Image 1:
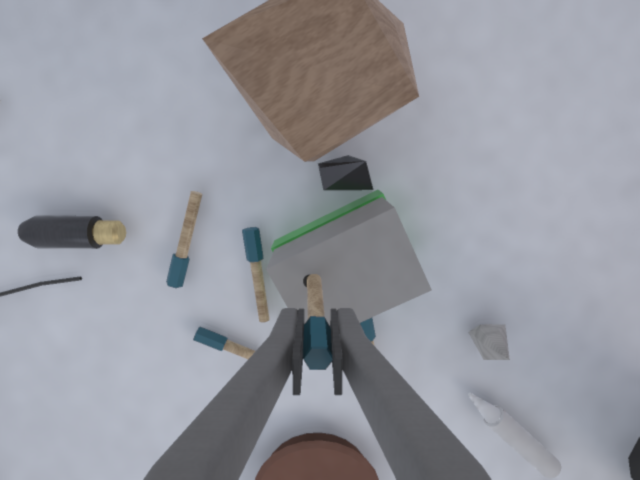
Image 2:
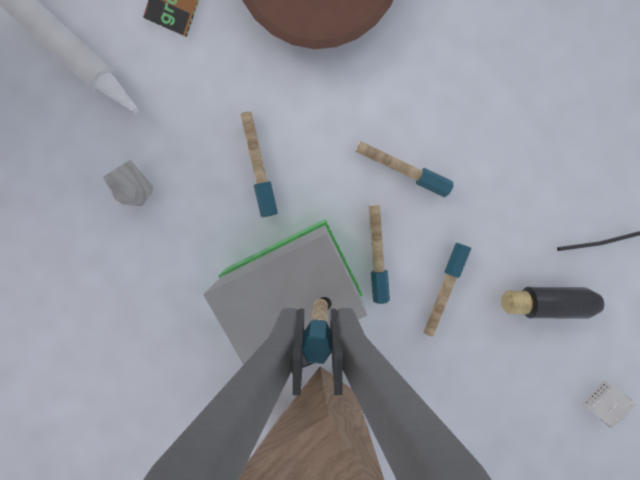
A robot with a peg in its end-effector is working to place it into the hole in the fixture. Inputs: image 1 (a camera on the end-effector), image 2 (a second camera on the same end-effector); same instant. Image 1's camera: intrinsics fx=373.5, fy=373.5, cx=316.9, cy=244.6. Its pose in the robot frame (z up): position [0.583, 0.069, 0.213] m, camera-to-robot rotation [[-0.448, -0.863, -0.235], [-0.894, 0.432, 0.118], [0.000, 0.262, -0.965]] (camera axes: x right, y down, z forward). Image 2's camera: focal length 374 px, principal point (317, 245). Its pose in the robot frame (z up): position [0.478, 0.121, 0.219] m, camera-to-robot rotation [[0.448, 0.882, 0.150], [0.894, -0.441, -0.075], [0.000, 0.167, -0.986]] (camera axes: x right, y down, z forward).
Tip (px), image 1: (314, 280)
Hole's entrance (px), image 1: (310, 281)
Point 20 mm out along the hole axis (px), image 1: (309, 298)
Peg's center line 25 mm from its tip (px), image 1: (315, 307)
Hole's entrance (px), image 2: (324, 303)
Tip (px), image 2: (320, 305)
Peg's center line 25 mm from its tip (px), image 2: (319, 320)
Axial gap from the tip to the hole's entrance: 0 mm
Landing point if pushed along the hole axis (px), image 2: (320, 305)
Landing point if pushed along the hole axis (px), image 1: (314, 279)

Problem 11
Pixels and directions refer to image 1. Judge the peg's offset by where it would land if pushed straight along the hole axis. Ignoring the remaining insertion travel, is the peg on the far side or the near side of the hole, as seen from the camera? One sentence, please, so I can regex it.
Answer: It is on the near side.

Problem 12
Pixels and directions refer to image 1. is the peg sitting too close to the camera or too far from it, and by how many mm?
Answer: too close to the camera, 1 mm

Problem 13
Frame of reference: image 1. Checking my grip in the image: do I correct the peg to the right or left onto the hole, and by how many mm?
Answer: Left, 2 mm

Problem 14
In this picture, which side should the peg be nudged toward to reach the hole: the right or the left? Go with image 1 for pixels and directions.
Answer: It should be nudged toward the left.

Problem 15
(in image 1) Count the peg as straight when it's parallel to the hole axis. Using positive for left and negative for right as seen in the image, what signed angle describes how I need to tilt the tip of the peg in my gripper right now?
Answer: -2°

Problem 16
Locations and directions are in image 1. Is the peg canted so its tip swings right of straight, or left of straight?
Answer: Left

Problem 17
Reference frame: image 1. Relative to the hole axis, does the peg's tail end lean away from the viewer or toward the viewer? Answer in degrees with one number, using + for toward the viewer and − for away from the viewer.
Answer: -5
